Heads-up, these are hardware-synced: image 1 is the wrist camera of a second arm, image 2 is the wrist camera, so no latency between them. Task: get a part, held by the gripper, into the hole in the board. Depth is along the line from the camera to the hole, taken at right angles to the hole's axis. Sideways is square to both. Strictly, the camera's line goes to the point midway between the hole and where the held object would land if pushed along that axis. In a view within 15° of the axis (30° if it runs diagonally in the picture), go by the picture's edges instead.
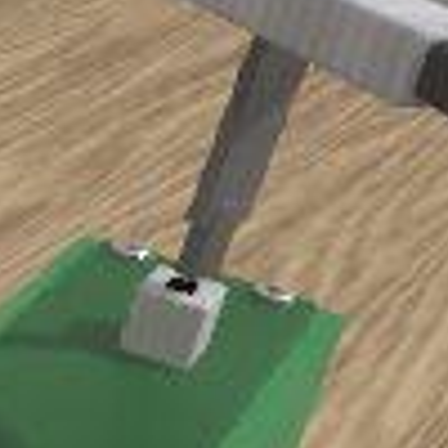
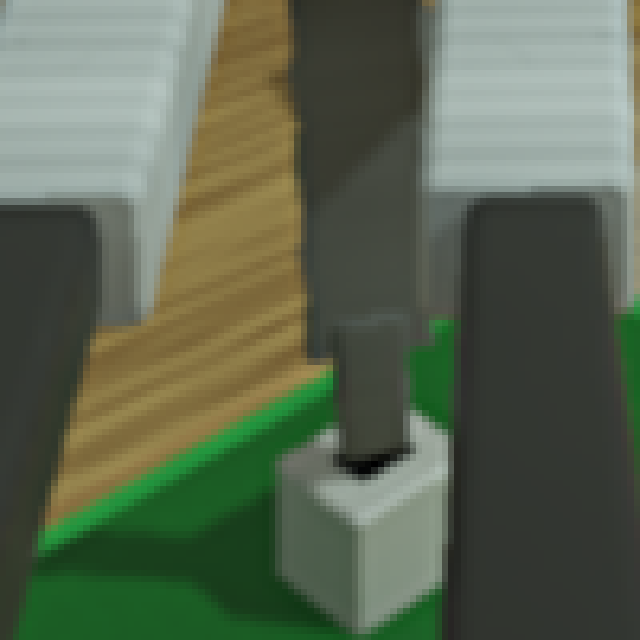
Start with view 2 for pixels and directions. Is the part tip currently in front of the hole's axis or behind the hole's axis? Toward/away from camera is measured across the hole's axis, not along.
in front
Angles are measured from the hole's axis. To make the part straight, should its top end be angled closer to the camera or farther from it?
It should be angled farther from the camera.
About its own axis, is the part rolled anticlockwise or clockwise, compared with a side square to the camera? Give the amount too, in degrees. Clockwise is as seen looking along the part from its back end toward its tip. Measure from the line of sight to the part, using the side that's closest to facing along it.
Unclear from this view: somewhere between 9 degrees clockwise and 24 degrees anticlockwise. I'd look again from closer, or from another side.
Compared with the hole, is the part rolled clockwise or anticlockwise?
clockwise
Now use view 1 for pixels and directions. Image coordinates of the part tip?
(195, 274)
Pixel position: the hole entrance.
(182, 285)
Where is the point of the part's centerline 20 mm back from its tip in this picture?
(245, 141)
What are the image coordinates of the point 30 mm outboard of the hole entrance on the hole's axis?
(252, 77)
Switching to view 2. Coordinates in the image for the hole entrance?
(374, 454)
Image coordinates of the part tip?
(373, 438)
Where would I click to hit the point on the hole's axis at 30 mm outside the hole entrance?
(372, 77)
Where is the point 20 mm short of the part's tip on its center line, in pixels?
(362, 202)
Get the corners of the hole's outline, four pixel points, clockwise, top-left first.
(328, 459), (385, 425), (419, 450), (362, 484)
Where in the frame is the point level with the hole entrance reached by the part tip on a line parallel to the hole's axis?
(373, 468)
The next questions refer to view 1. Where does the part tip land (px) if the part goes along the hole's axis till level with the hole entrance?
(189, 290)
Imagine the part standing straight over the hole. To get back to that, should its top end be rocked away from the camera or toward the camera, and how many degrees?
Away from the camera, 5 degrees.
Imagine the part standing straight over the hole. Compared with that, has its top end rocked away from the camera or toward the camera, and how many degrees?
Toward the camera, 5 degrees.
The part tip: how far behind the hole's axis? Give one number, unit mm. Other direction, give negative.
-1.2
